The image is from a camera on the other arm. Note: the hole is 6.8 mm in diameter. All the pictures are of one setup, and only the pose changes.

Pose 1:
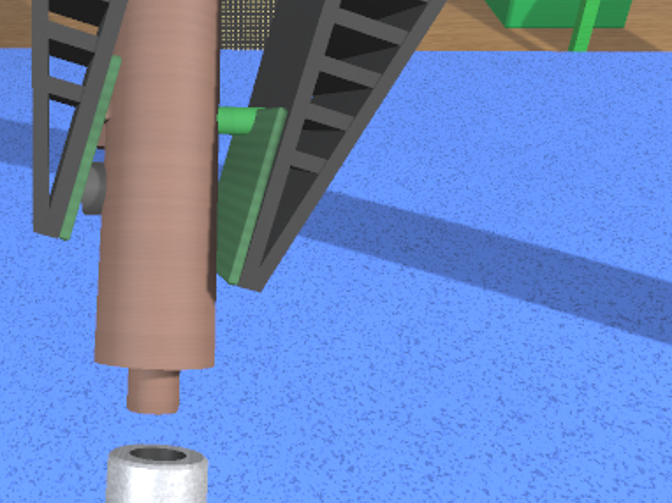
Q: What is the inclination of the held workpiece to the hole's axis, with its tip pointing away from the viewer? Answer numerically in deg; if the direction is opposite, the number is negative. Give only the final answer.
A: 0

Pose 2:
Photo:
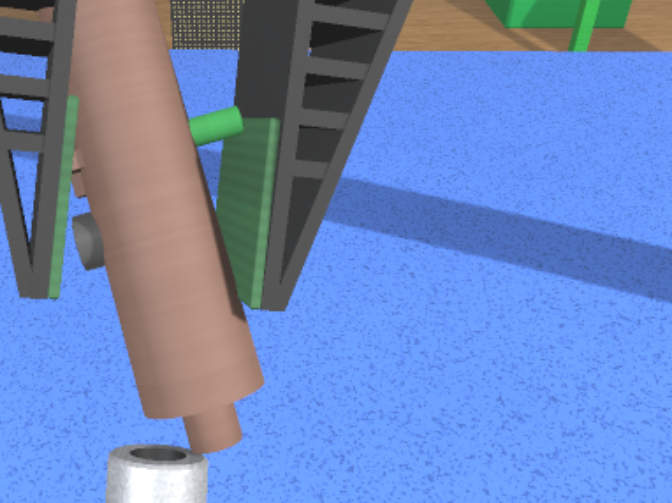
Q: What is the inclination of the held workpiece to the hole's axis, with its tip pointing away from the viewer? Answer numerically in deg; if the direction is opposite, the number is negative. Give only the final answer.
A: 5

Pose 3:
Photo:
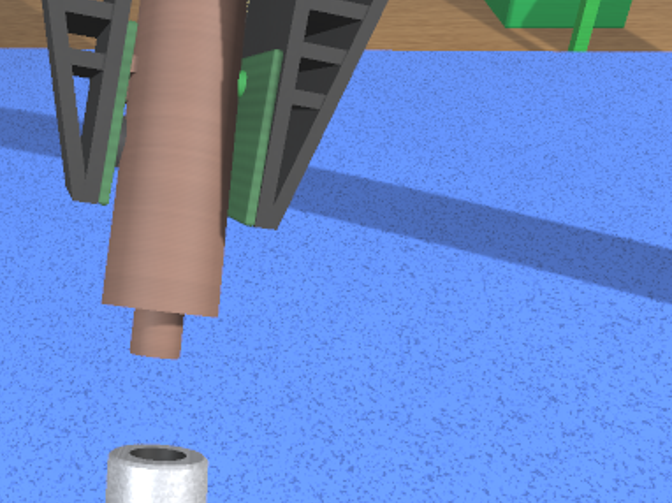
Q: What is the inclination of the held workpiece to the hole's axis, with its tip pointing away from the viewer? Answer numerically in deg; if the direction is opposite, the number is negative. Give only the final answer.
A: -1

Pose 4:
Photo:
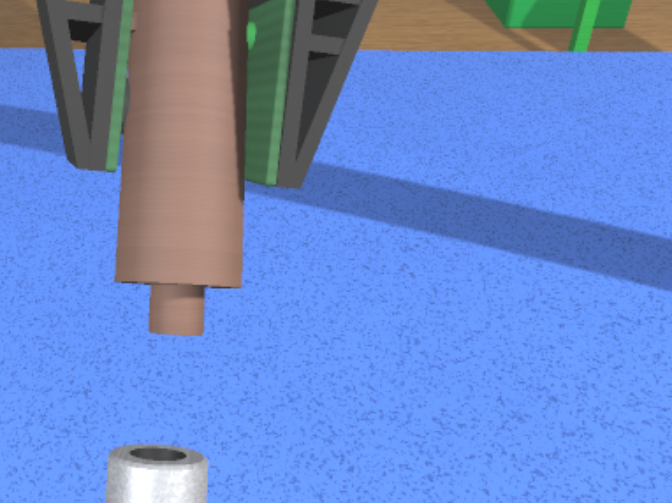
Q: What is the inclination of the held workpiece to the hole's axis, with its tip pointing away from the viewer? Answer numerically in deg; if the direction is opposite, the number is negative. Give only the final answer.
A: 0
